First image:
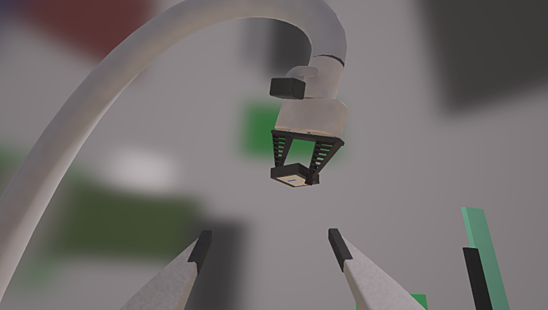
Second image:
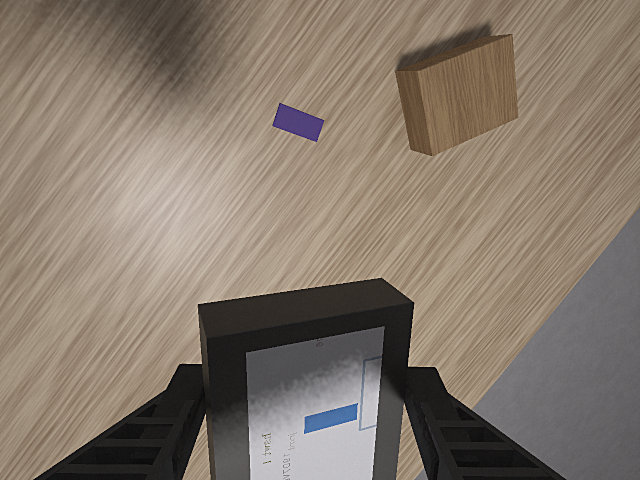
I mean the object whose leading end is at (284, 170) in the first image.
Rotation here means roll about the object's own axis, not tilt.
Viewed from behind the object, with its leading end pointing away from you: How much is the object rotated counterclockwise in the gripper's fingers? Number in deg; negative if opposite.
-21
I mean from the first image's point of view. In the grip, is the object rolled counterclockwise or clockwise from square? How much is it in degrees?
counterclockwise, 21 degrees
